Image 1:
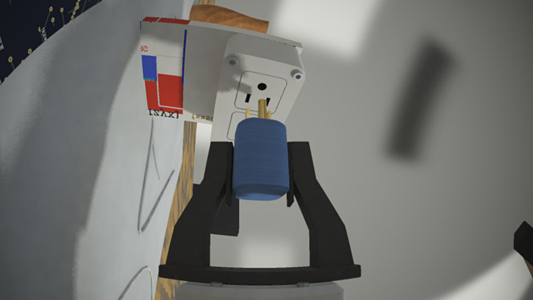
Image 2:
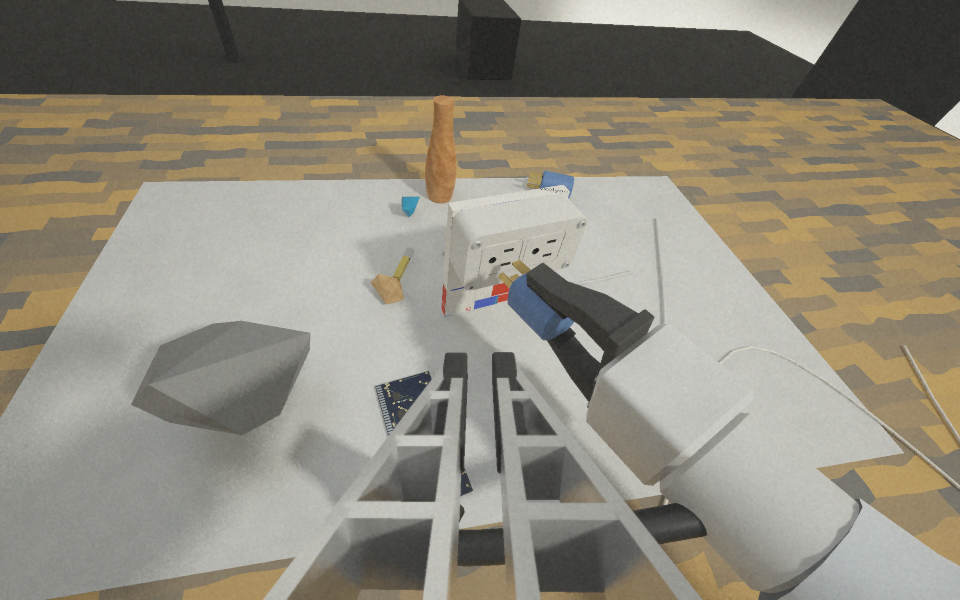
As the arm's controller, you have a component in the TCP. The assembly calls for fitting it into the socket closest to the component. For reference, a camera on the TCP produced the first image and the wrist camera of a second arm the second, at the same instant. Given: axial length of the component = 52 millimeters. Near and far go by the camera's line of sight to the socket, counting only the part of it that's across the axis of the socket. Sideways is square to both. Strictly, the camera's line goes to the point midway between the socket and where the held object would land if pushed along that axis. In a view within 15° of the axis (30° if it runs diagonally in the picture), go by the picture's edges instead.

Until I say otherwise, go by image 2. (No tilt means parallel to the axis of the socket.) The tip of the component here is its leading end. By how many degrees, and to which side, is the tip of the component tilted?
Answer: 12° to the left
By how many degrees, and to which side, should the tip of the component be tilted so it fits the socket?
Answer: 12° to the right
